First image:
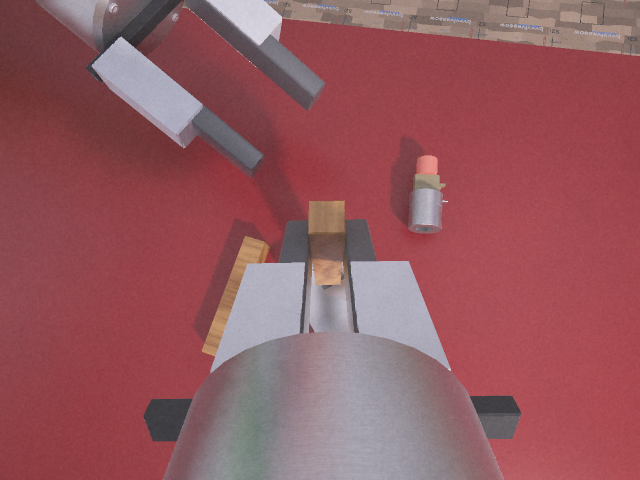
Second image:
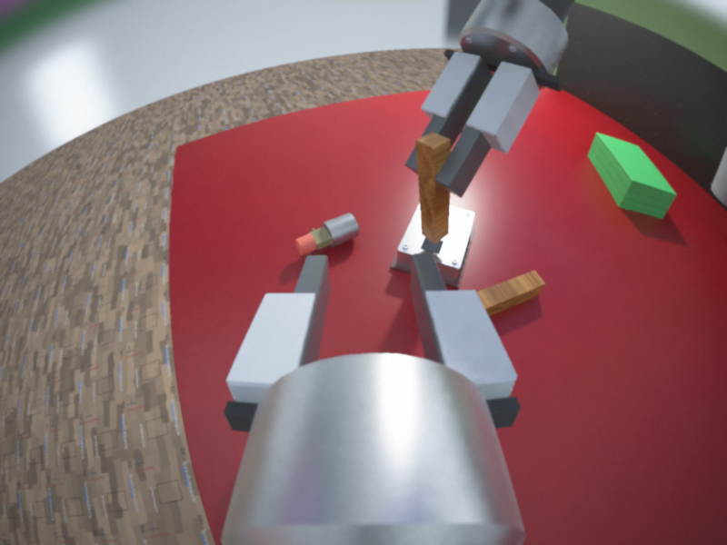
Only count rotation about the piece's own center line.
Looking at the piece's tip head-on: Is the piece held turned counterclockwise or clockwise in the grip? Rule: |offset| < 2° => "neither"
neither
